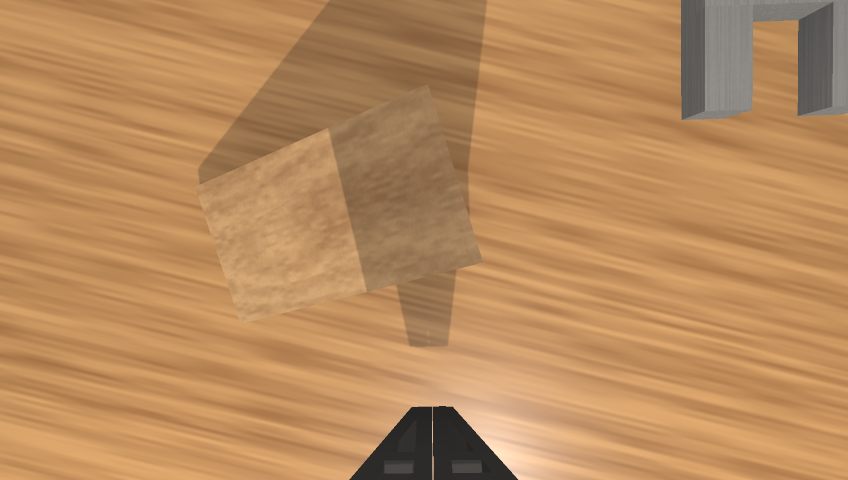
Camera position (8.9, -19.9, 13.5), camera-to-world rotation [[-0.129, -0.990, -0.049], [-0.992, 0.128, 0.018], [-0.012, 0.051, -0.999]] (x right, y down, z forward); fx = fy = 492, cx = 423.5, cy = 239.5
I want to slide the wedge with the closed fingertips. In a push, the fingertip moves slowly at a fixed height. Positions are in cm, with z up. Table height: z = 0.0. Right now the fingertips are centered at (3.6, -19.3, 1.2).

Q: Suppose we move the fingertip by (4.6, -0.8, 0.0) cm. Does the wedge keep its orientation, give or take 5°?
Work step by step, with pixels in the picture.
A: The push goes from (432, 420) to (442, 238).
In the picture, it goes mostly up.
The center of mass is at (361, 209).
The push's line passes right of the center of mass.
Pushing up, right of the center of mass, turns it counterclockwise.
Answer: No.

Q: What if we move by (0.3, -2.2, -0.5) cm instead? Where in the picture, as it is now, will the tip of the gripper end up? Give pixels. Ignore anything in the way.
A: (514, 390)
